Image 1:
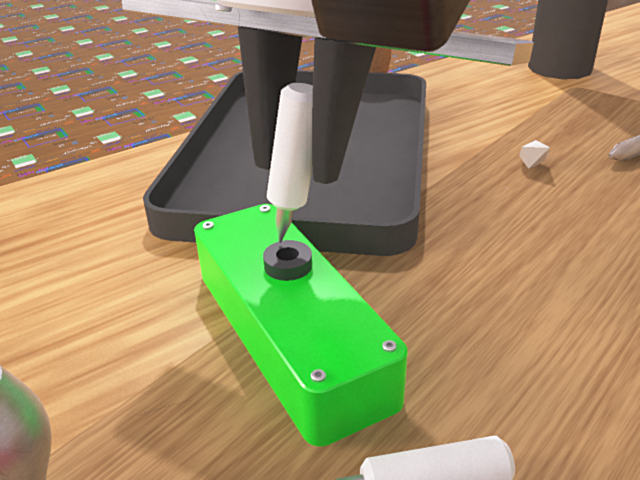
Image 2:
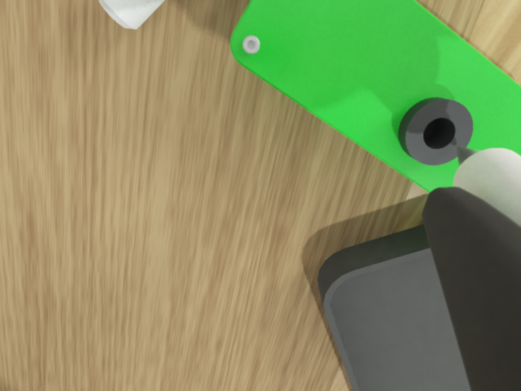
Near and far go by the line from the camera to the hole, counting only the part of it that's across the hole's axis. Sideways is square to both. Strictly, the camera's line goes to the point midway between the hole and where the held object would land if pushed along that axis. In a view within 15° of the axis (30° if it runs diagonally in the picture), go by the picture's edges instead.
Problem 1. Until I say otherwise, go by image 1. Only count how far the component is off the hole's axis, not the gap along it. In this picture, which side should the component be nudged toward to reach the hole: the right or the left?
It should be nudged toward the right.
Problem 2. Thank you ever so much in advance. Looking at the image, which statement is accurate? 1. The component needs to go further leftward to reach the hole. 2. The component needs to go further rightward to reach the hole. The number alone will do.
2
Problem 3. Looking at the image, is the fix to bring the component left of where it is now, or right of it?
The fix is to bring it right.
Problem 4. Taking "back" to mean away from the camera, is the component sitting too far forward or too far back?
too far back
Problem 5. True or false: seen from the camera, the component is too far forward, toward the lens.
False
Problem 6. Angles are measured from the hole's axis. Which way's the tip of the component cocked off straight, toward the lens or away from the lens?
Toward
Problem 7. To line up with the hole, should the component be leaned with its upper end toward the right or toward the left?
Its upper end should be leaned toward the left.
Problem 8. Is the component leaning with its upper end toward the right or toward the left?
Its upper end is leaning toward the right.
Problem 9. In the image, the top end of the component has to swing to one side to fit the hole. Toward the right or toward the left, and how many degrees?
Toward the left, 10.9°
